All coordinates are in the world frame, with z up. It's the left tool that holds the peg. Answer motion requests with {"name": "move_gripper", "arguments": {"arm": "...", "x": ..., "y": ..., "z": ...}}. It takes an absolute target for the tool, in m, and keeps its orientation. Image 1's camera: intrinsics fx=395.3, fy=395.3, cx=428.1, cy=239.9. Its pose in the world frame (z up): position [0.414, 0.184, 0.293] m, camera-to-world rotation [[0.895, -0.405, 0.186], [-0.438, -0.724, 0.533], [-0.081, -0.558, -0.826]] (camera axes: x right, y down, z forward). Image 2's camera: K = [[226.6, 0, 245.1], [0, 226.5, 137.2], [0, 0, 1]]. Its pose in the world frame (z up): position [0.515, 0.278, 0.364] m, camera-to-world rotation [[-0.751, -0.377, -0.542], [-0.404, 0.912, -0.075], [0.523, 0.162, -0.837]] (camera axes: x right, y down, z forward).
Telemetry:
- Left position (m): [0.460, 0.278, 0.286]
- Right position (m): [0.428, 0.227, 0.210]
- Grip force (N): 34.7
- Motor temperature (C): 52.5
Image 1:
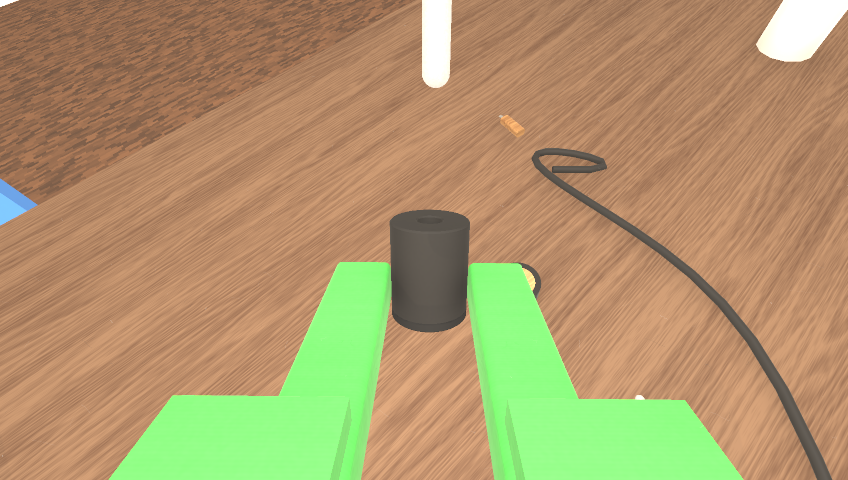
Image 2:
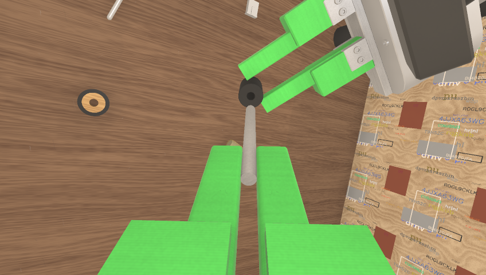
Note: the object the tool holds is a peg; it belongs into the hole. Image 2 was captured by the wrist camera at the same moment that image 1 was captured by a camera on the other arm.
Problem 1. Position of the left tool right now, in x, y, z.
[0.460, 0.278, 0.286]
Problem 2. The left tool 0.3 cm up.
{"name": "move_gripper", "arguments": {"arm": "left", "x": 0.460, "y": 0.278, "z": 0.289}}
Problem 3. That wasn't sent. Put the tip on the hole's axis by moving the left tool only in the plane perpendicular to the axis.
{"name": "move_gripper", "arguments": {"arm": "left", "x": 0.459, "y": 0.279, "z": 0.286}}
